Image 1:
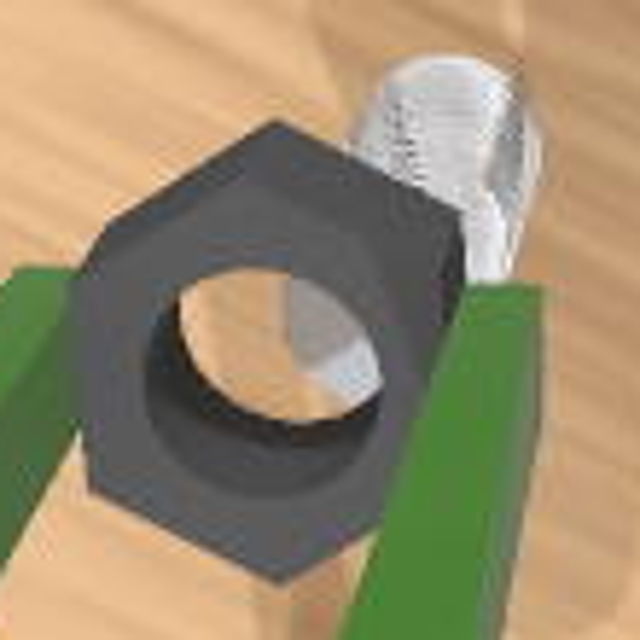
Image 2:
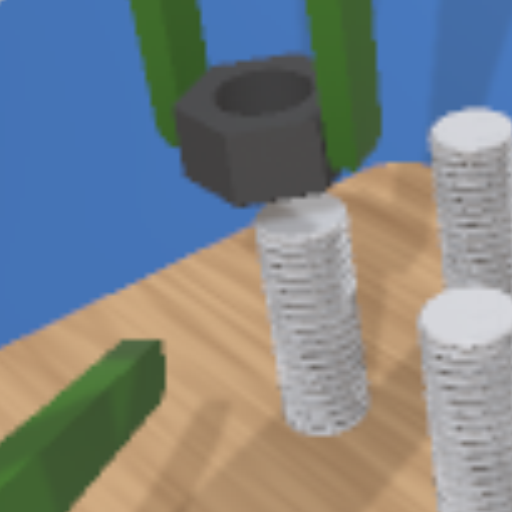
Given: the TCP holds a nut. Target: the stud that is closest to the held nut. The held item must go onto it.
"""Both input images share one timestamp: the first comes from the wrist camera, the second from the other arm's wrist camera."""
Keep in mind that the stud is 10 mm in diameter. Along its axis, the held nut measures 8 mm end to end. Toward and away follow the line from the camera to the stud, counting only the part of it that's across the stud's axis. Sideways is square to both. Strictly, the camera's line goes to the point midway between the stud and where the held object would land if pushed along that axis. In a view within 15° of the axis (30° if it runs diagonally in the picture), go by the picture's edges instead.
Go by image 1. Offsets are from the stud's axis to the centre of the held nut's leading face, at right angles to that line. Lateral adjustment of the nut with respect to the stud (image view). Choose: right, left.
Right

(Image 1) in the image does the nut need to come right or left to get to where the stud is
right
